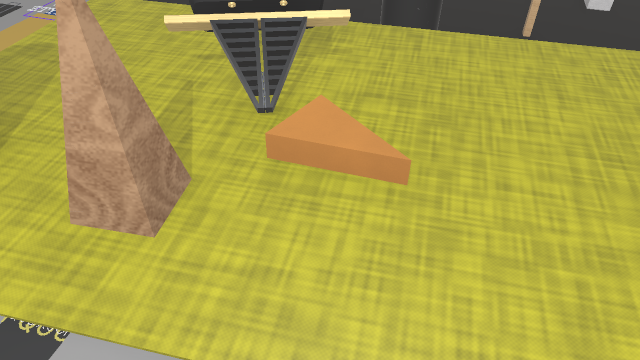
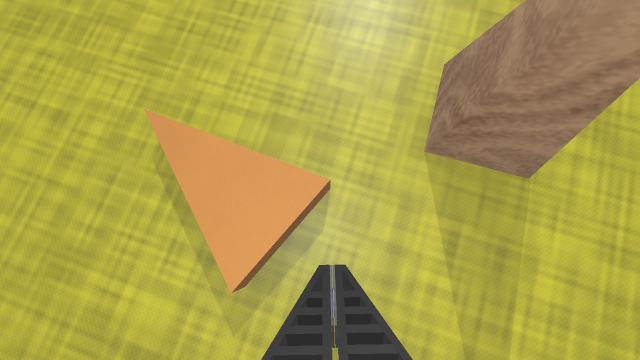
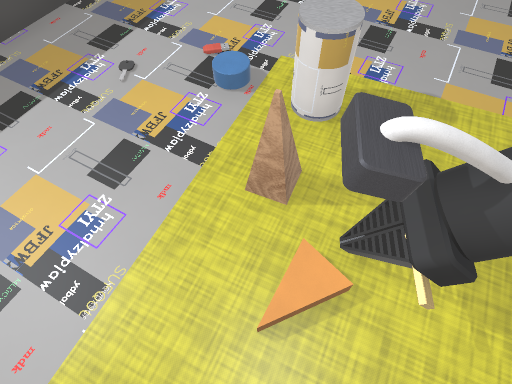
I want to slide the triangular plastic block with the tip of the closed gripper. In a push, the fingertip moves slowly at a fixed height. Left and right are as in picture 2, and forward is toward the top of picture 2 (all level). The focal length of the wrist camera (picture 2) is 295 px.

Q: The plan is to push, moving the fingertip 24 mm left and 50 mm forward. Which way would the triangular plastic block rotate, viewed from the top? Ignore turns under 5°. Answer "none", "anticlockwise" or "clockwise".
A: anticlockwise
